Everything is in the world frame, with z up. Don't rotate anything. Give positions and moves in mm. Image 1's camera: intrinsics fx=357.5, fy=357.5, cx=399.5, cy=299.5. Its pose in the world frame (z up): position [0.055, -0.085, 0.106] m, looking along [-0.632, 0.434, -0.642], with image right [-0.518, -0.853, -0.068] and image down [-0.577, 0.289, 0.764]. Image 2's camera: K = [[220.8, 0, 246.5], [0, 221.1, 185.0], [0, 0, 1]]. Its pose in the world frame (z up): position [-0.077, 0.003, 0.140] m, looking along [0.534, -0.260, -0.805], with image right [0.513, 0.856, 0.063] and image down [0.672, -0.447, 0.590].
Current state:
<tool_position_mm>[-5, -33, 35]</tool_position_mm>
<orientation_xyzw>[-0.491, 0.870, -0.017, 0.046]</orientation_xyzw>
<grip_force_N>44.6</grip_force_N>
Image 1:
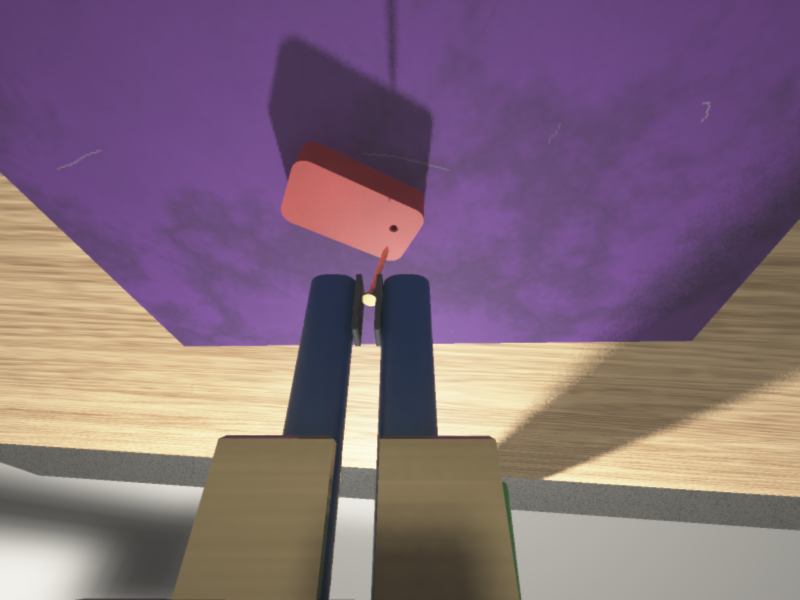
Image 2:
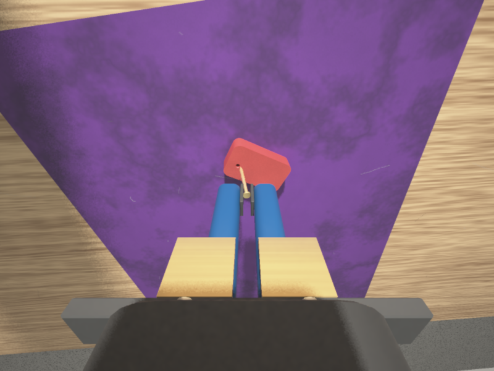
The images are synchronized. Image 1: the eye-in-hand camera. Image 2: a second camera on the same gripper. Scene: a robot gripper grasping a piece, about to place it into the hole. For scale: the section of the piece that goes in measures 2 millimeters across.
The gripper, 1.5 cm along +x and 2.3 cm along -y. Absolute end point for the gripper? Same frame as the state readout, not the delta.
[10, -56, 35]
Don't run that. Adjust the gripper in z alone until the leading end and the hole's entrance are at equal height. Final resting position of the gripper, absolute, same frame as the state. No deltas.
[-5, -33, 29]
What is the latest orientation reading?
[-0.491, 0.870, -0.017, 0.046]
